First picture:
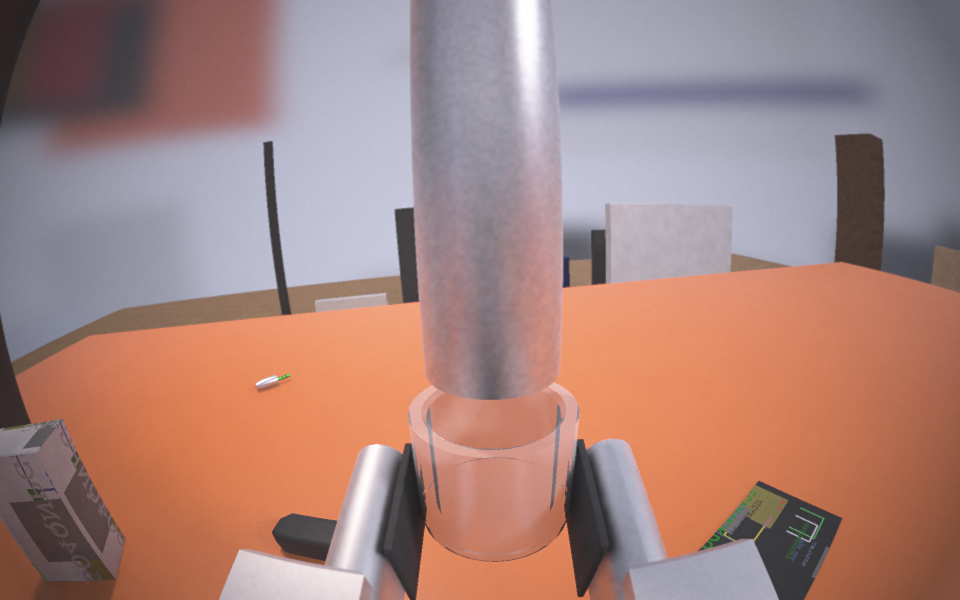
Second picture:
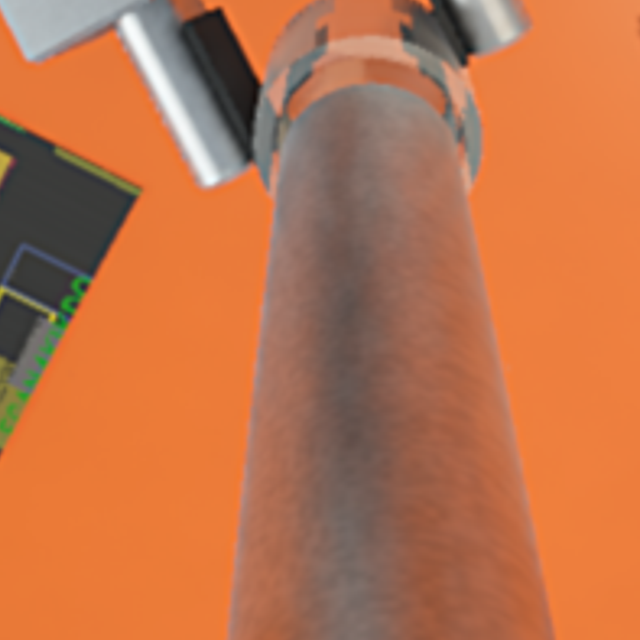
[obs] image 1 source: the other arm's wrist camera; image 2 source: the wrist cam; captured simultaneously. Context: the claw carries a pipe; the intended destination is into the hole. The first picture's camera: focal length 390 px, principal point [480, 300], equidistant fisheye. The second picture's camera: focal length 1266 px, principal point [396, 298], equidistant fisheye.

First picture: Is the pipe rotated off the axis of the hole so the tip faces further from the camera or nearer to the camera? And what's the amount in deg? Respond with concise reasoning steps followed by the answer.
If it were straight, the pipe would be seen about 66° from end-on
It's seen about 66° from end-on
Its tail end leans 66 - 66 = 0°
Final answer: 0 degrees
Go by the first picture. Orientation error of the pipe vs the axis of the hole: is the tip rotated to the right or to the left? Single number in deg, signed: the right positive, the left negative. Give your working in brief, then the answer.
Tip at [492, 367]
50 mm back along its center line: [483, 58]
If it were straight, that would be at [483, 58]
The difference has a component of 0.0 px to the left
At about 6.49 px/mm, that's 0.0 / 6.49 = 0.0 mm
Its tail end leans asin(0.0 / 50) = 0° that way
Final answer: 0
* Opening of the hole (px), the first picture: [493, 406]
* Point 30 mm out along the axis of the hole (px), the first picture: [488, 231]
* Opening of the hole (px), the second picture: [368, 145]
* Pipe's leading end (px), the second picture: [369, 168]
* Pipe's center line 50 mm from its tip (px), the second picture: [378, 387]
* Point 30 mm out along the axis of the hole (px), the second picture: [372, 249]
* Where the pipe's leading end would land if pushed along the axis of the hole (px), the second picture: [368, 145]
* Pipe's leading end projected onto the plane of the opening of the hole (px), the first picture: [493, 406]
